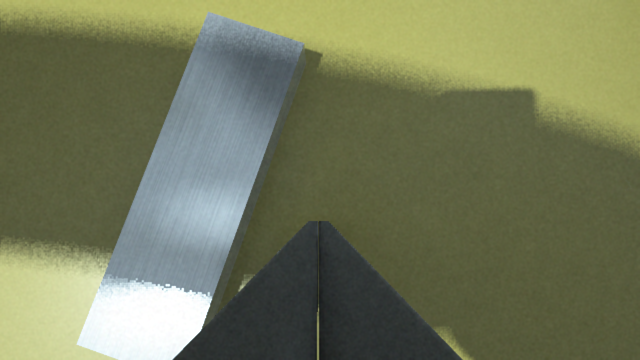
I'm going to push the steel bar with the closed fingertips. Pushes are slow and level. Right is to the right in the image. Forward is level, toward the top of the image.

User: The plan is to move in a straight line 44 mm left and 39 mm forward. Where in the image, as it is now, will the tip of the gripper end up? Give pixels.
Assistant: [215, 133]

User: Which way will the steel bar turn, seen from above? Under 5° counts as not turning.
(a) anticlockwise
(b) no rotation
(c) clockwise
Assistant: a

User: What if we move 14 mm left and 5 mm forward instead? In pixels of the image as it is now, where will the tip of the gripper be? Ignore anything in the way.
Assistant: [284, 214]
